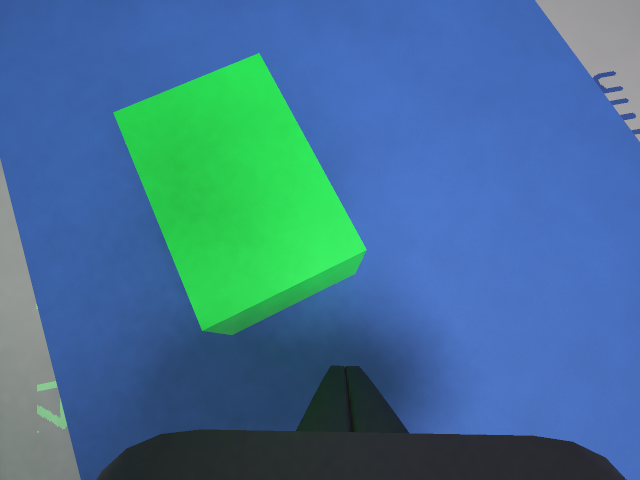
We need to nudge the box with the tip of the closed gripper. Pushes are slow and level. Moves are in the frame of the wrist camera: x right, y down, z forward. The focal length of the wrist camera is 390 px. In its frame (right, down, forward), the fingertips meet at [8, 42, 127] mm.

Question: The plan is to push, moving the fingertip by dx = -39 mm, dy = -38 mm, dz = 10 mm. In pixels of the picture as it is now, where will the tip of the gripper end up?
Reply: [232, 253]

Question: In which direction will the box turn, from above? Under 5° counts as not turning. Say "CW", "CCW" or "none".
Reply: CW

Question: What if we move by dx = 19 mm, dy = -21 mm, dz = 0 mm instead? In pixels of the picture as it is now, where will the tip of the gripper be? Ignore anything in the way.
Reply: [402, 305]

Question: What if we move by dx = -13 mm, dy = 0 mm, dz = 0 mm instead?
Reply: [304, 370]
